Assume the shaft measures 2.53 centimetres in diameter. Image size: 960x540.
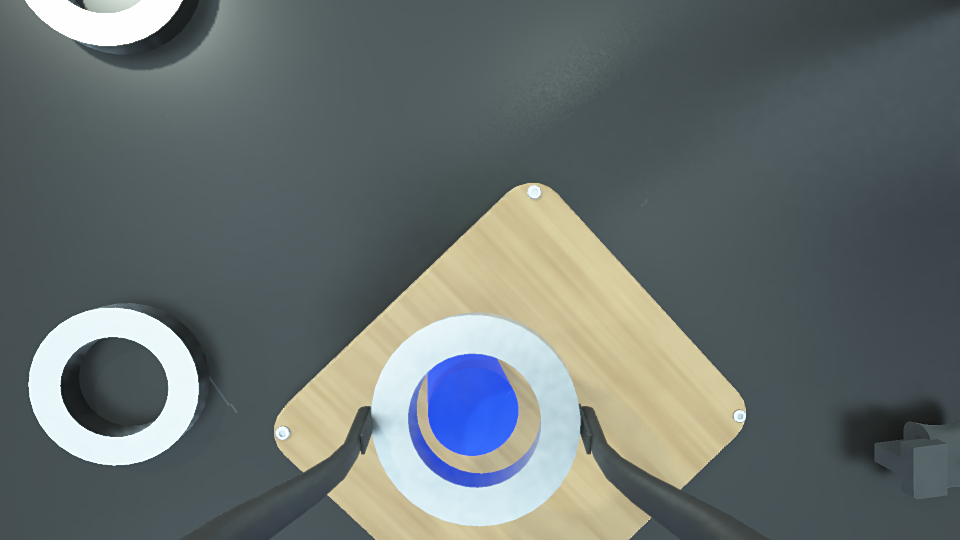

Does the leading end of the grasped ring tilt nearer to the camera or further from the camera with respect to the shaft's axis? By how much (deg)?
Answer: further, 8°
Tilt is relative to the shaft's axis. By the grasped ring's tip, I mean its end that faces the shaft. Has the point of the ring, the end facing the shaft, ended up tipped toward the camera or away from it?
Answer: Away from it
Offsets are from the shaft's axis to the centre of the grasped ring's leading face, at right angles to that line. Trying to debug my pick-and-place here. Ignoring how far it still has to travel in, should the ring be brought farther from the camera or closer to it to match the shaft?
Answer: Farther
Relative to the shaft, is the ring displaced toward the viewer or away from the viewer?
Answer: Toward the viewer
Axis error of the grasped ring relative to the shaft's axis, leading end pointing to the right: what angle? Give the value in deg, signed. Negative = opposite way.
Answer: 10
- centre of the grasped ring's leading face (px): (478,410)
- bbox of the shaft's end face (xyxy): [428, 367, 518, 455]
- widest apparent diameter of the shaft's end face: 91 px
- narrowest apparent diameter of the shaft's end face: 87 px
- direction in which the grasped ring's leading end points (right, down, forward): [0.10, 0.00, 0.99]
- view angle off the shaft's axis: 19°
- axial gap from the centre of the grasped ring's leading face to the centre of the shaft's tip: 14.1 mm
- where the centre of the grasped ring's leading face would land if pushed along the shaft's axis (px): (473,394)
